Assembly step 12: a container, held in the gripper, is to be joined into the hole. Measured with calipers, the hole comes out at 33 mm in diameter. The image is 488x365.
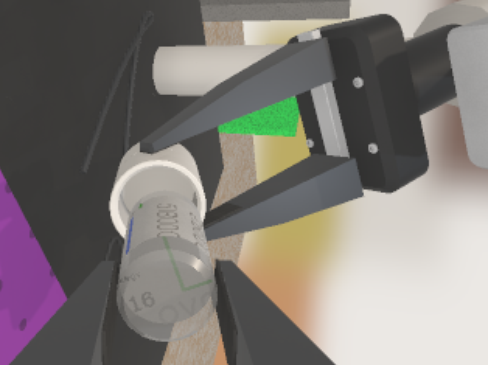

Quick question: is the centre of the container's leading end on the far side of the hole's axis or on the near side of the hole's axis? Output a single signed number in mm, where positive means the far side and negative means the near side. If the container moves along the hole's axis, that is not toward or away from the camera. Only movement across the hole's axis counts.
-1.4

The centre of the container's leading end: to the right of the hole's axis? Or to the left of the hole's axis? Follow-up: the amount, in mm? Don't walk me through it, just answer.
right, 2.5 mm

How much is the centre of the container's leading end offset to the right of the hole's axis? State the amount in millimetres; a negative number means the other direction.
2.5

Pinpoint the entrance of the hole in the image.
(157, 207)

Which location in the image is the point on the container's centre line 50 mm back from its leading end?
(167, 293)

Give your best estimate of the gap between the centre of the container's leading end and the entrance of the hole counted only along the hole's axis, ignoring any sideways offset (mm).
21.7 mm

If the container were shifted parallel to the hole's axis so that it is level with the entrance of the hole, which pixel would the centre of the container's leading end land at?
(164, 203)

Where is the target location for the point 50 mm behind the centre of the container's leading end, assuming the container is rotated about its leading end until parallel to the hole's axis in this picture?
(166, 294)
